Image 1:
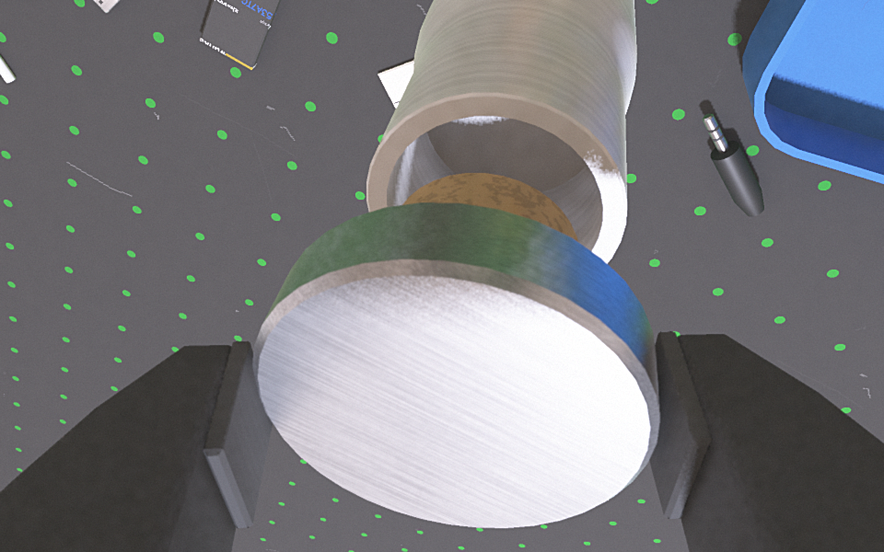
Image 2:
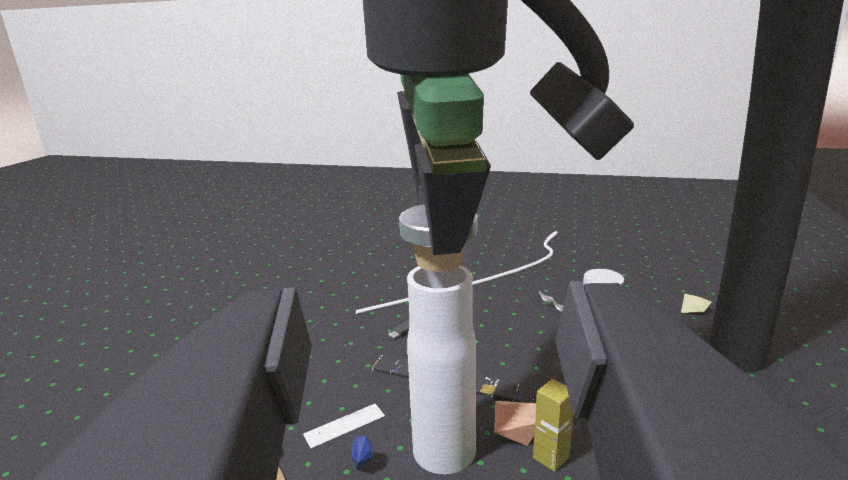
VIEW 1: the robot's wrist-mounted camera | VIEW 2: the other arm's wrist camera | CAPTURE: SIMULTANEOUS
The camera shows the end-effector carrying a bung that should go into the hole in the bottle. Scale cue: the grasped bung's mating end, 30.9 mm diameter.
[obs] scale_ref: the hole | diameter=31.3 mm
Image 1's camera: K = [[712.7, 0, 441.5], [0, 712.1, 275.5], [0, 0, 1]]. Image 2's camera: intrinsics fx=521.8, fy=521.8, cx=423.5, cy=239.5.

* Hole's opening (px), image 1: x=492, y=213
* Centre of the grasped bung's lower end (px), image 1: x=483, y=253
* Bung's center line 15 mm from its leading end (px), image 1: x=465, y=332
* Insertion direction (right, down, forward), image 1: [0.18, -0.65, 0.74]
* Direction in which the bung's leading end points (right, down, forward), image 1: [0.18, -0.65, 0.73]
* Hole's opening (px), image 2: x=439, y=275
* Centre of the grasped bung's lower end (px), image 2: x=439, y=261
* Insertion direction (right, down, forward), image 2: [0.04, 0.92, 0.38]
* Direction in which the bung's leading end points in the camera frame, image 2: [0.04, 0.92, 0.38]
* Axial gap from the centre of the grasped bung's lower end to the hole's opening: 9.0 mm
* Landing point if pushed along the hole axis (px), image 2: x=439, y=275
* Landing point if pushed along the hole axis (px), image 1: x=491, y=213
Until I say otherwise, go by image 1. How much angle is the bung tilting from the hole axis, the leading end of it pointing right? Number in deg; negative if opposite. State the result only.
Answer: 0
